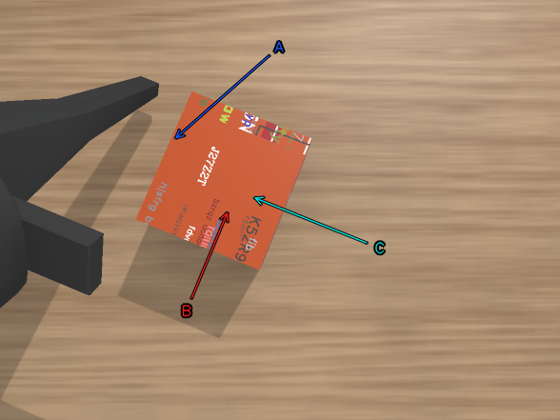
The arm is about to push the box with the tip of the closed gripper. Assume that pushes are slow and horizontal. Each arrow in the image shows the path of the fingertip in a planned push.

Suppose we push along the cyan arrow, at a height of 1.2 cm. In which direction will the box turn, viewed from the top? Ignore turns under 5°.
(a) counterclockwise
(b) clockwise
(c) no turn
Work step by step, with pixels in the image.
The push goes from (366, 242) to (255, 198).
In the image, it goes mostly left.
The center of mass is at (230, 187). Projected to the push's height, it's at (233, 191).
The push's line passes through the center of mass.
Pushing left, through the center of mass, slides it with almost no turn.
Answer: c
